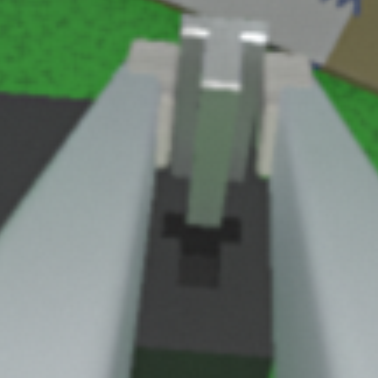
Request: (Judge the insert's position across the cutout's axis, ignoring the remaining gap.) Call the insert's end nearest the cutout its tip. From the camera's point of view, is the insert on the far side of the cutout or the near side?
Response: The far side

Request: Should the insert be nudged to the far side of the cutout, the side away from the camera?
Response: No

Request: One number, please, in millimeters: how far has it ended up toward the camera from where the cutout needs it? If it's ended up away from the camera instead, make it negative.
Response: -2.9 mm
